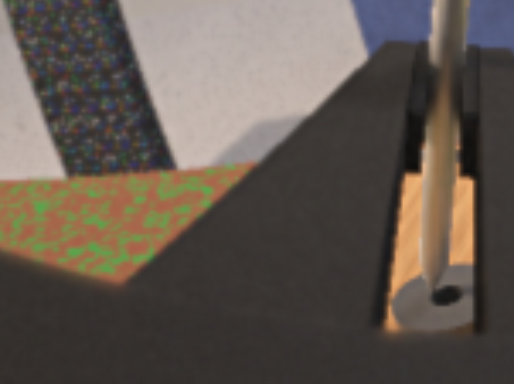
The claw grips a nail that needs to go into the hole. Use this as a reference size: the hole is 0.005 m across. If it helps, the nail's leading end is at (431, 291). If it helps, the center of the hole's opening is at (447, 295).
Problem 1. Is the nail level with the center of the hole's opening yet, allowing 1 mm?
yes
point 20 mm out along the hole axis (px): (405, 183)
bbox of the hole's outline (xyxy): [429, 285, 464, 305]

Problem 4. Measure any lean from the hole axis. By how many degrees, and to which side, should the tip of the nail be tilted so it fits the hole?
17° to the right
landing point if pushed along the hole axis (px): (432, 292)

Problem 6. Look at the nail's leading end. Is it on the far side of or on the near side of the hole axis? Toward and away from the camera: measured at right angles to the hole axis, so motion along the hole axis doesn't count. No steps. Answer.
far side
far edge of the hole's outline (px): (443, 286)
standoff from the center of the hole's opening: 0.0003 m
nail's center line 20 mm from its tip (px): (438, 185)
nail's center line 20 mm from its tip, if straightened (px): (390, 179)

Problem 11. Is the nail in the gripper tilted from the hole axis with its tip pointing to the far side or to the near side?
far side

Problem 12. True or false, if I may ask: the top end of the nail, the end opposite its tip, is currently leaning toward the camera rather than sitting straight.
True
